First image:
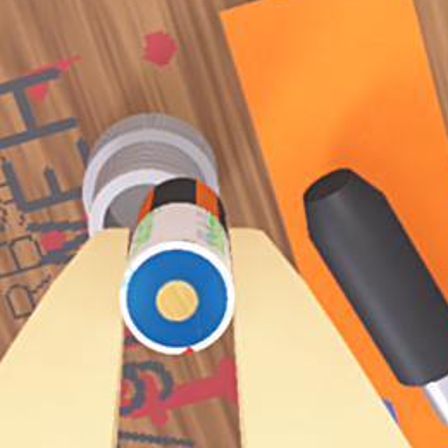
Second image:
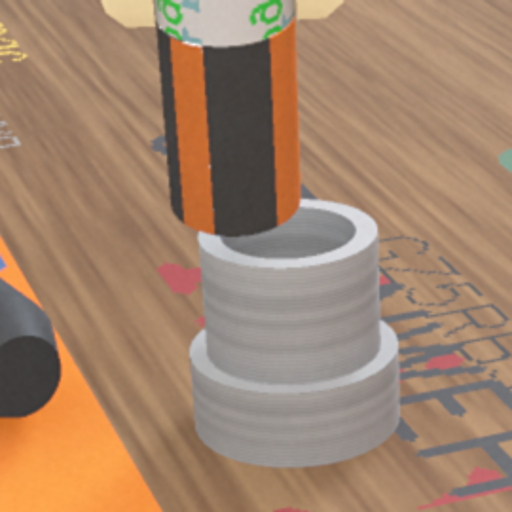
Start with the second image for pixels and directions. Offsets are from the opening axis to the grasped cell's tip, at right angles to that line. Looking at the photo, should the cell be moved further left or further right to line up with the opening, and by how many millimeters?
Further right, 6 mm

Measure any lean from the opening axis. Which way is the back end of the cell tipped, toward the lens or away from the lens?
Toward the lens

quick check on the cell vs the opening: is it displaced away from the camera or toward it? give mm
toward the camera, 3 mm
